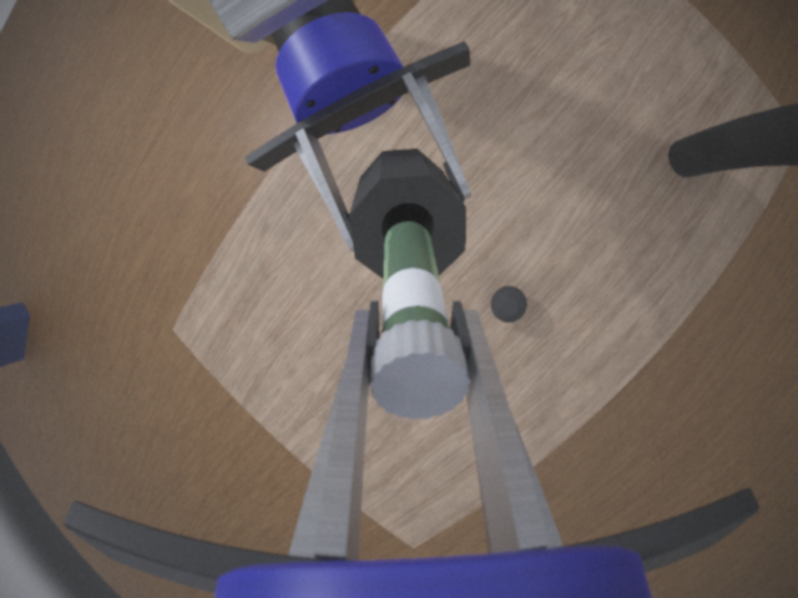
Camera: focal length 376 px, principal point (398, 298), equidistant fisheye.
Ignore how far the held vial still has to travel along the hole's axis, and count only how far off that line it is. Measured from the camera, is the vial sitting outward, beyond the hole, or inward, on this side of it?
Outward
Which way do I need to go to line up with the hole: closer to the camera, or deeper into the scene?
Closer to the camera.
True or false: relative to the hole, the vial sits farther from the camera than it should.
True
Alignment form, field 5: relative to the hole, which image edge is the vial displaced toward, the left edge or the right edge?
Left edge
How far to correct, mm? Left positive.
-0.9 mm
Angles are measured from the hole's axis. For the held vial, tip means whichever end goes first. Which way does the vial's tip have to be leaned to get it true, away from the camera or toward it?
Away
